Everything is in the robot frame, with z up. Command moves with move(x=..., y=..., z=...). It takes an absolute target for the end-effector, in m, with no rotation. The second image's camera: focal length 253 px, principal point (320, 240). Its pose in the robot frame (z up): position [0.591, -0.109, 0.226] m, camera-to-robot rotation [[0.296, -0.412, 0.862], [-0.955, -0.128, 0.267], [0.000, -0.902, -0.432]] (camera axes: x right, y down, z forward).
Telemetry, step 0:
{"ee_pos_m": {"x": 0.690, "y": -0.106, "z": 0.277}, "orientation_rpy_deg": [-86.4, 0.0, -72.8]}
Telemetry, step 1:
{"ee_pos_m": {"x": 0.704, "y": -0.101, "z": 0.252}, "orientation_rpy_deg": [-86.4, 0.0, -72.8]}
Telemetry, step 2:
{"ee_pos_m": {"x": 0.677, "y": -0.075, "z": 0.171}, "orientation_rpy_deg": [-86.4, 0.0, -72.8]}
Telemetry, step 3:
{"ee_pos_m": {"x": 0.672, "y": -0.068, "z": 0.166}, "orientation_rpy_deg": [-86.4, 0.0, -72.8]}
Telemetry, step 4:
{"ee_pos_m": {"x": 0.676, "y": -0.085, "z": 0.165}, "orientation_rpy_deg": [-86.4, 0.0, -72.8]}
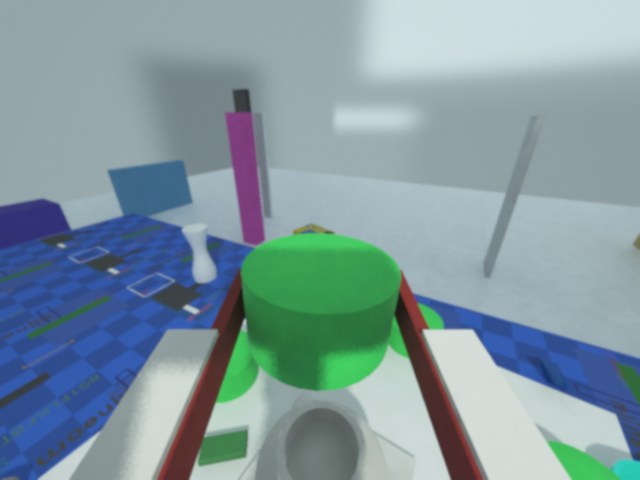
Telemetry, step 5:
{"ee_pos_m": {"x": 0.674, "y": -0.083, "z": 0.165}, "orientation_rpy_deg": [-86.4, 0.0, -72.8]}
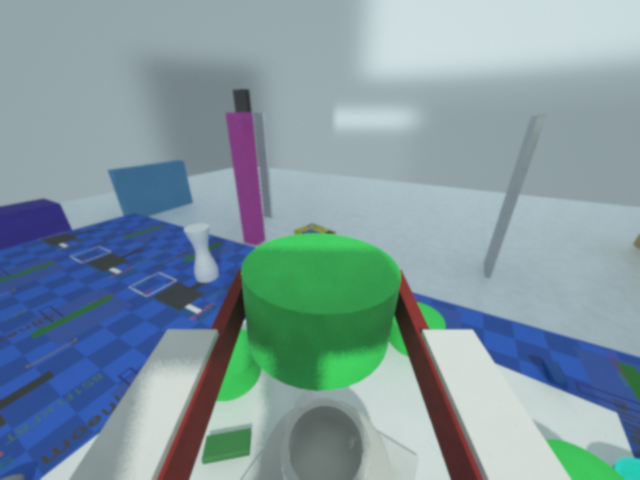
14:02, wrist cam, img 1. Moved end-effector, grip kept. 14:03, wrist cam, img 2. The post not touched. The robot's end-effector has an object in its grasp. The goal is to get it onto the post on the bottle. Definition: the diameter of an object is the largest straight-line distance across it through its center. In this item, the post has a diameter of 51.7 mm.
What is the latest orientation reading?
[-86.4, 0.0, -72.8]
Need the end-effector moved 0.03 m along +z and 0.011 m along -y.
move(x=0.674, y=-0.094, z=0.195)
